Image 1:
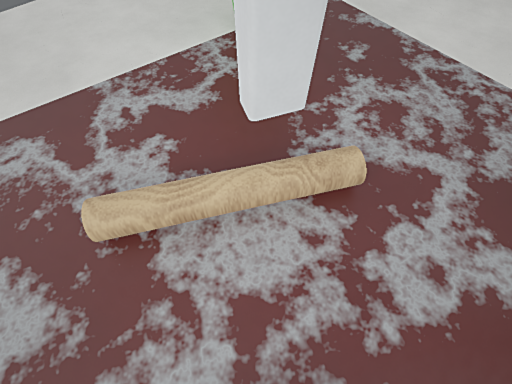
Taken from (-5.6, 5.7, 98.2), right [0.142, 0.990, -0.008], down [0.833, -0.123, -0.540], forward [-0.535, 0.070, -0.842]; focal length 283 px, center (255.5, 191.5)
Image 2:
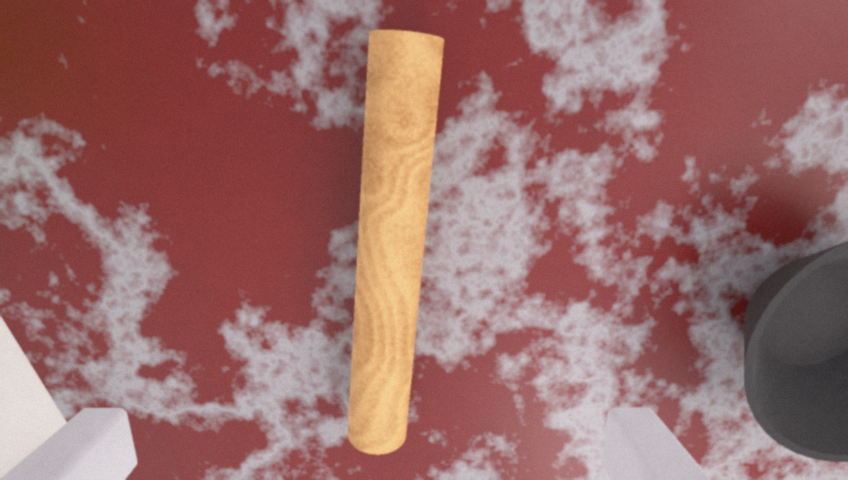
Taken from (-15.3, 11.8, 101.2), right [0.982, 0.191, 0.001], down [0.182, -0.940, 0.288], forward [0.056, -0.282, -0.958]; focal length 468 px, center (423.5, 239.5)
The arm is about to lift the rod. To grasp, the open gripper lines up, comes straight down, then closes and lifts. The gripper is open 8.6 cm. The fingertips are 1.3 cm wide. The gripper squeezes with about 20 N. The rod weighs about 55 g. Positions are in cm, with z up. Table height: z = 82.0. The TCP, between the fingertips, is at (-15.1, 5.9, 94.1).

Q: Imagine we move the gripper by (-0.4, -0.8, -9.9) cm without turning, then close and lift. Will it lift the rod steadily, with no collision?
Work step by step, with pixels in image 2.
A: Open fingertips: (274, 276) and (495, 276)
Their height above the table: 2.2 cm
Way in: clear.
The fingers overlap it by 0.5 cm from their tips.
They meet a corner or a slope.
That's too steep for friction to hold.
Answer: No
